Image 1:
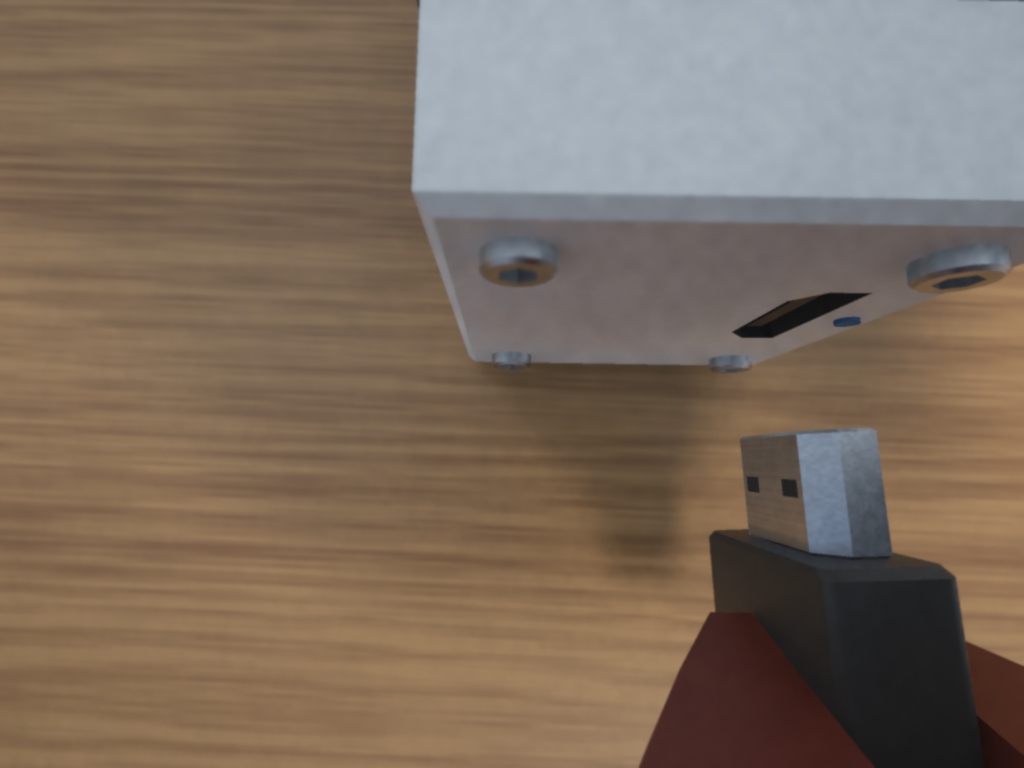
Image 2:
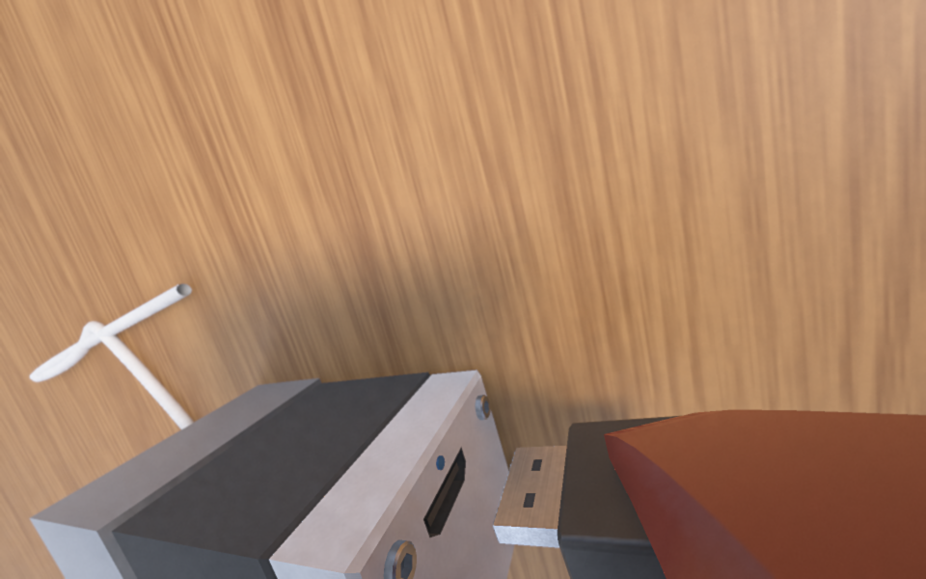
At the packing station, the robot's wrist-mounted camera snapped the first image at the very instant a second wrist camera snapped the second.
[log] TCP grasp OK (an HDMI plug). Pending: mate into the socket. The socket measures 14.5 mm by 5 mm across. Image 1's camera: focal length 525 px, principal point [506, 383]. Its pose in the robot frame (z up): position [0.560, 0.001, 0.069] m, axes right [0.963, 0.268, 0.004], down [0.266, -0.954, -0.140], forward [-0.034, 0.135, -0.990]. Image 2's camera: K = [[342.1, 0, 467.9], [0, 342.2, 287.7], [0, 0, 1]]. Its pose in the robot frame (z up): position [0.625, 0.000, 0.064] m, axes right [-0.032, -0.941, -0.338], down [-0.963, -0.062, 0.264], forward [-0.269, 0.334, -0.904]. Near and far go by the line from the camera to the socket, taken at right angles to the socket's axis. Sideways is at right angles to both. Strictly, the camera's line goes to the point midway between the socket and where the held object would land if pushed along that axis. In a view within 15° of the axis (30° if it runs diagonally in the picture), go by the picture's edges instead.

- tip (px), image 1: [791, 433]
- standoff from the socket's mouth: 9.9 mm
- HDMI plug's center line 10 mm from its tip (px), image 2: [579, 495]
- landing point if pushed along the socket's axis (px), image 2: [449, 491]
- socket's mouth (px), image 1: [785, 318]
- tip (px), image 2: [509, 494]
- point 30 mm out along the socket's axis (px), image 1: [807, 691]
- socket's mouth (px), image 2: [449, 492]
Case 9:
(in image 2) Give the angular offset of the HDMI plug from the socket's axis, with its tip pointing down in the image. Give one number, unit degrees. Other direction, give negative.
2
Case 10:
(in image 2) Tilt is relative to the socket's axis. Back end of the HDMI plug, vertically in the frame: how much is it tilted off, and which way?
2°, up
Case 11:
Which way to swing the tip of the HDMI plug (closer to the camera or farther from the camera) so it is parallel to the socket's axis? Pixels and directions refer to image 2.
closer
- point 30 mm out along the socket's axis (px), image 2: [666, 504]
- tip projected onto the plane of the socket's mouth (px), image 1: [784, 319]
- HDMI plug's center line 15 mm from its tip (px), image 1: [812, 621]
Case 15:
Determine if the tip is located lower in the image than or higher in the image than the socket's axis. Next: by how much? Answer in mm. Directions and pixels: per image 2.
0.1 mm higher
